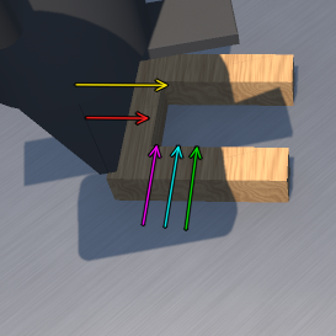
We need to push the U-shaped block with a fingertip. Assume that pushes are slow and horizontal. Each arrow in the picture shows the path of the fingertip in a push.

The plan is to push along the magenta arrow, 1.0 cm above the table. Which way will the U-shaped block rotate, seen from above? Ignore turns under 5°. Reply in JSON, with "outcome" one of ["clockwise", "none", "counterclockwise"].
{"outcome": "clockwise"}
